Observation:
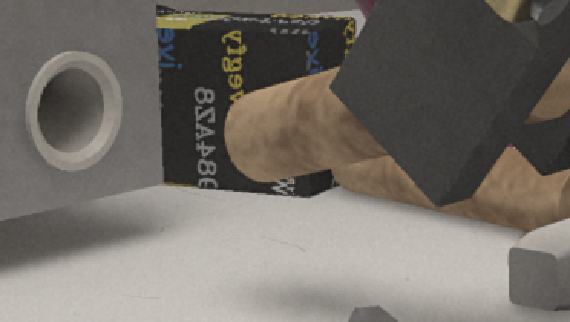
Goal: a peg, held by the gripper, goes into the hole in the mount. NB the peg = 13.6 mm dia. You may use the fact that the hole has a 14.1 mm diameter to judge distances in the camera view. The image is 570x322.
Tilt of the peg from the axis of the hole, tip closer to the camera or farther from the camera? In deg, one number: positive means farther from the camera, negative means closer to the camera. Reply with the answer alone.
10
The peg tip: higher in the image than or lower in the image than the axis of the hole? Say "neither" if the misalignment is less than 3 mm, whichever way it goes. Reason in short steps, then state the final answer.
Tip at (261,137), hole at (76,111)
Gap along the axis ≈ 43.3 mm
Pushed straight in, it lands at (74,107)
Its miss has a component of 3.2 px up in the image
Scale that way ≈ 6.12 px/mm
Offset = 3.2 / 6.12 = 0.5 mm
Answer: neither
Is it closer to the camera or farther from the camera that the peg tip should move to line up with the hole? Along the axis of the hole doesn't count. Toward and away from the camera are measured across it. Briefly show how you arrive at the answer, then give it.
Tip at (261,137), hole at (76,111)
Gap along the axis ≈ 43.3 mm
Pushed straight in, it lands at (74,107)
Its miss has a component of 3.1 px closer to the camera
Scale that way ≈ 4.68 px/mm
Offset = 3.1 / 4.68 = 0.7 mm
Answer: Farther
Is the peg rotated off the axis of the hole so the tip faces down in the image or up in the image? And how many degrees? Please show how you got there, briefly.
Tip at (261,137)
10 mm back along its center line: (303,126)
If it were straight, that would be at (311,144)
The difference has a component of 16.8 px up in the image
At about 6.95 px/mm, that's 16.8 / 6.95 = 2.4 mm
Its rear end leans asin(2.4 / 10) = 14° that way, so its tip points down in the image
Answer: 14° down
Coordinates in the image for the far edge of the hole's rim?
(108,116)
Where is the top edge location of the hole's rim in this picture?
(83,69)
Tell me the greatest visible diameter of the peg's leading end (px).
91
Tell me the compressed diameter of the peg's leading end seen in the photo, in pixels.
72
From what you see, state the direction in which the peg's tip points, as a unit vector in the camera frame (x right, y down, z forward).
[-0.57, 0.15, 0.81]
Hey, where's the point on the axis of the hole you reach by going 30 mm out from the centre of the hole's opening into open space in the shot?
(202,131)
